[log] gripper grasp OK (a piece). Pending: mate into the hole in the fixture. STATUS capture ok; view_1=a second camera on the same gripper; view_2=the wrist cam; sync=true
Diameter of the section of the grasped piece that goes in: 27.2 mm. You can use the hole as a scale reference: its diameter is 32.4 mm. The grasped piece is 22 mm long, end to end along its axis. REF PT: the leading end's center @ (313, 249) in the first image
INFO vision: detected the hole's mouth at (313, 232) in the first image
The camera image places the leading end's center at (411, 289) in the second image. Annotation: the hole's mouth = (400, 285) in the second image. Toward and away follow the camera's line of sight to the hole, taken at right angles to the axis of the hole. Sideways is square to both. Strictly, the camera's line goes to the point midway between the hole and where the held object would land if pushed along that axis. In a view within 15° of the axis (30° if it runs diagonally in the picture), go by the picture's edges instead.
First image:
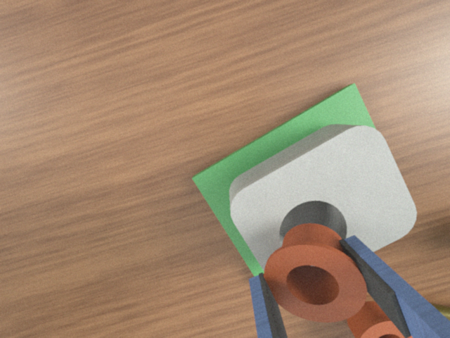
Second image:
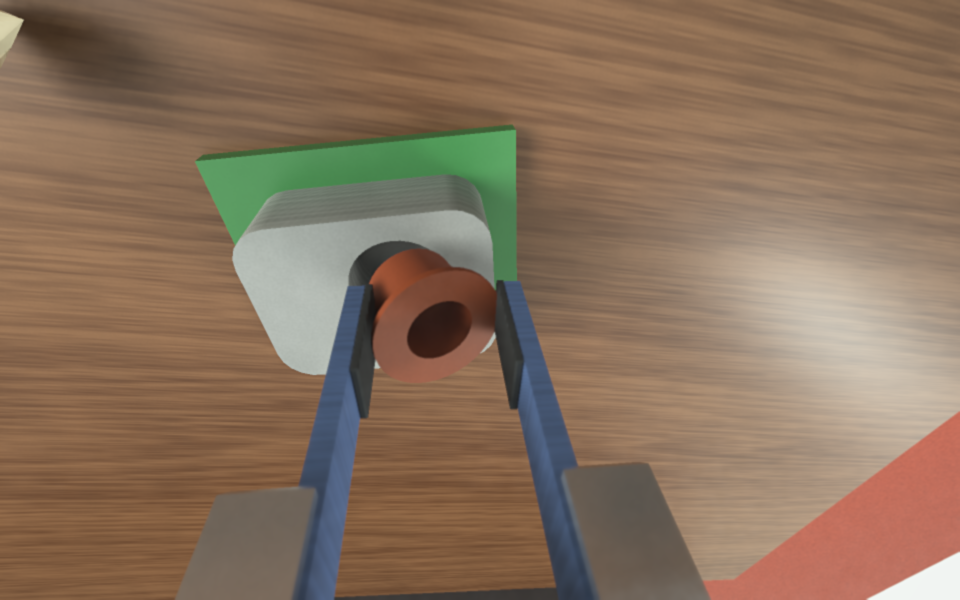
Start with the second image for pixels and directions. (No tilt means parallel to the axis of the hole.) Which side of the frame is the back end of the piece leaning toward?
Right

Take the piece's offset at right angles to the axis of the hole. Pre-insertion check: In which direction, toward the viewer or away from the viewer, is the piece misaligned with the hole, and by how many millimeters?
Toward the viewer, 4 mm

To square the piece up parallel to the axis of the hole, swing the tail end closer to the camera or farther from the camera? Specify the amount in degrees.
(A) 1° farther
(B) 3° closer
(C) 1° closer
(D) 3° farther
D

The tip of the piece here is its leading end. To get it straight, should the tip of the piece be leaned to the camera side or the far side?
Lean it 3° to the camera side.

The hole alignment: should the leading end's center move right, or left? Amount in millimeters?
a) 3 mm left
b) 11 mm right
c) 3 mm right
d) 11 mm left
a

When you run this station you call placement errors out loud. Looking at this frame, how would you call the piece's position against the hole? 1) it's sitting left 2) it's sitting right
2
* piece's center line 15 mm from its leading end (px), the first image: (312, 273)
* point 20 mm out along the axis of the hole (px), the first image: (330, 255)
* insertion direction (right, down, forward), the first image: [0.00, -0.20, 0.98]
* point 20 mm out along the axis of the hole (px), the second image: (397, 326)
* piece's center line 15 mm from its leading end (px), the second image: (430, 316)
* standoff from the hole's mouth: 7 mm
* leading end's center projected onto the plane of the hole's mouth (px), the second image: (412, 276)
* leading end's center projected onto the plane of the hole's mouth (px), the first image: (308, 241)

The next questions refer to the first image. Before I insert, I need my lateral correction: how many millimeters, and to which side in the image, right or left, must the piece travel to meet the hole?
4 mm, right

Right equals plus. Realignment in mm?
4 mm
